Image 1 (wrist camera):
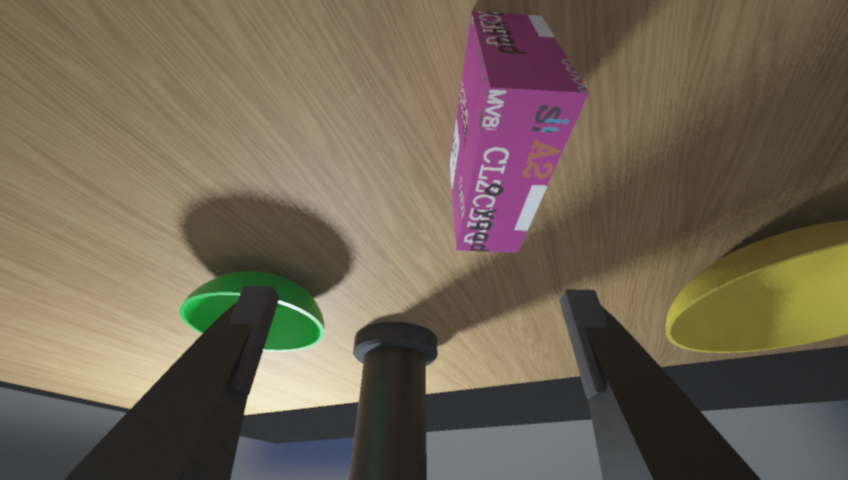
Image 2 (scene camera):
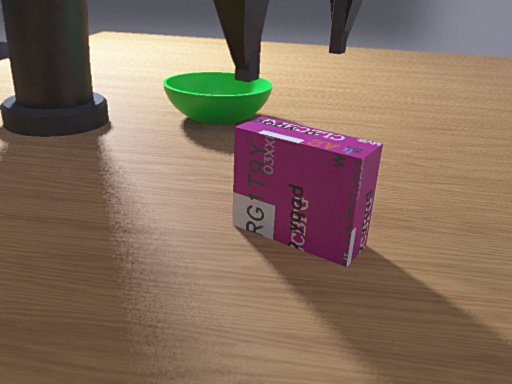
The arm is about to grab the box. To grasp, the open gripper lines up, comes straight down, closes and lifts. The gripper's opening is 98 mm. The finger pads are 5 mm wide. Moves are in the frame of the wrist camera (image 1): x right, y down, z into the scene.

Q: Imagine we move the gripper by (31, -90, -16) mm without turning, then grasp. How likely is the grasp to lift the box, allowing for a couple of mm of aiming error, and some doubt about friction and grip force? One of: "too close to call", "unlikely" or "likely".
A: unlikely

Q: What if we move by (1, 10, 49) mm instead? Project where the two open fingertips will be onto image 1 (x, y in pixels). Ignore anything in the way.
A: (323, 297) and (522, 299)

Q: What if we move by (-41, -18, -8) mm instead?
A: (138, 240) and (444, 244)
